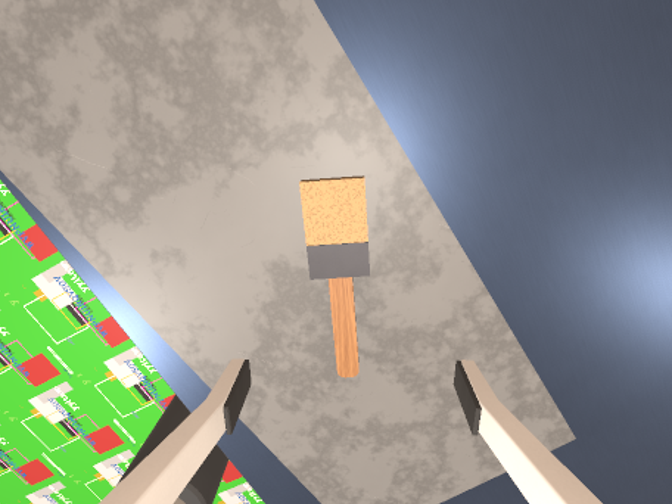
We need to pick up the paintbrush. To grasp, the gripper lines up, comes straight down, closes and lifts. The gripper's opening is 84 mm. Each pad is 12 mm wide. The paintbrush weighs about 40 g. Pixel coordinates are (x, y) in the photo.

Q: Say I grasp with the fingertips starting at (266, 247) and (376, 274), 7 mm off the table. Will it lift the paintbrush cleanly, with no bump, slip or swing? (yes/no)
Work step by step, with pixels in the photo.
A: Way in: clear.
The fingers overlap it by 6 mm from their tips.
Width at the pads: 49 mm
Once gripped, the pads press on it about 10° from head-on.
Weight: about 40 g
Center of mass: (339, 268), 2 mm horizontally from the middle of where it's gripped
The pads can hold that.
Answer: yes
